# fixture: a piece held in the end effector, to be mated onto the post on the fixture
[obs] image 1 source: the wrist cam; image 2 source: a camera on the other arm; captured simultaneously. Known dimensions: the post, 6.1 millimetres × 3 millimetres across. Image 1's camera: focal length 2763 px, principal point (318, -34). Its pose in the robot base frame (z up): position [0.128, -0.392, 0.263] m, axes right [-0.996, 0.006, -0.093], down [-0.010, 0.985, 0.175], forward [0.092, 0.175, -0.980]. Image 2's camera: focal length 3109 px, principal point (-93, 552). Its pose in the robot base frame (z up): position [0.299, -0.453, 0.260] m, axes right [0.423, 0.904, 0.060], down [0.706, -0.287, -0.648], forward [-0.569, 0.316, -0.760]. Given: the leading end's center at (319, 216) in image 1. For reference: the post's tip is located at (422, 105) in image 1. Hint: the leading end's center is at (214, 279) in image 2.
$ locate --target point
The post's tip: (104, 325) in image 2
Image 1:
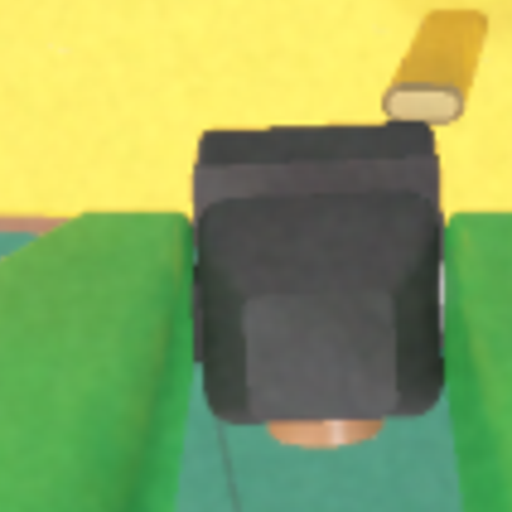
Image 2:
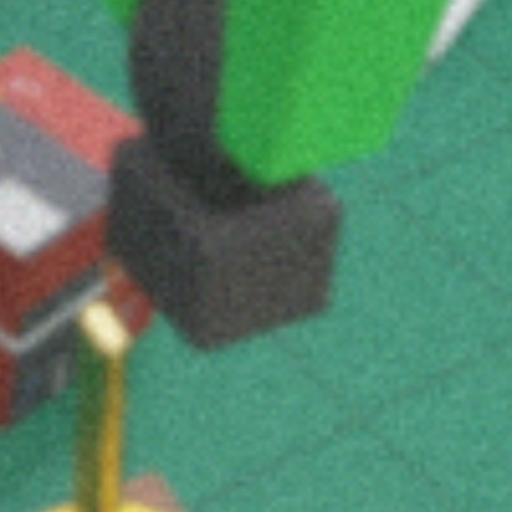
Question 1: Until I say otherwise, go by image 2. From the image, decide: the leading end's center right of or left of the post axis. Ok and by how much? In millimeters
Right, 9.1 mm
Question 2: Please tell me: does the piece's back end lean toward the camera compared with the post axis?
No
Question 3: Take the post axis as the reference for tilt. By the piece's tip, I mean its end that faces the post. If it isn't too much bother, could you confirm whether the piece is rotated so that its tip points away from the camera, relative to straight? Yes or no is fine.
No
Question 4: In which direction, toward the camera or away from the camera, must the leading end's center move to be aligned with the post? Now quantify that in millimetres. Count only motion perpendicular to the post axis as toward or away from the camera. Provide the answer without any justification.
Away, 2.3 mm
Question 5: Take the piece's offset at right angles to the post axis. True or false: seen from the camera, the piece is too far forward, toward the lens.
True
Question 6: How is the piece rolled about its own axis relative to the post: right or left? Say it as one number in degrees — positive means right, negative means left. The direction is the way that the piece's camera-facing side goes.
2
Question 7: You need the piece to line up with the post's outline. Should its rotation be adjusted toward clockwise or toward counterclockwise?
It should be adjusted toward clockwise.
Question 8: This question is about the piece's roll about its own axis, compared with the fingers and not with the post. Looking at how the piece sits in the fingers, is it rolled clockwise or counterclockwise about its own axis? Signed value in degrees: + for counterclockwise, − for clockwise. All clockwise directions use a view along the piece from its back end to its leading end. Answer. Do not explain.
2
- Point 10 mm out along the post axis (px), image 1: (414, 124)
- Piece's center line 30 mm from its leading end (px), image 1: (320, 349)
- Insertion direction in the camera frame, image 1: [0.09, -0.09, 0.99]
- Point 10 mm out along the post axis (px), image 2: (107, 245)
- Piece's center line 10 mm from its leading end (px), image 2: (224, 184)
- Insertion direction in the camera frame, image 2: [0.02, 0.62, 0.79]
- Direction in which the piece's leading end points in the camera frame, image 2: [-0.01, 0.71, 0.70]
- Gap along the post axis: 9.0 mm
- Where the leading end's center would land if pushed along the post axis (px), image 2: (208, 351)
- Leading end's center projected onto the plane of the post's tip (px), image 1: (331, 195)
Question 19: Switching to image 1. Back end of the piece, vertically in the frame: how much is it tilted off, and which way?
5°, down
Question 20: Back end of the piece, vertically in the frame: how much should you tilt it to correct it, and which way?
5°, up
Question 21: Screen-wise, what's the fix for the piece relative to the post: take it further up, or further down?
Take it further up on the screen.
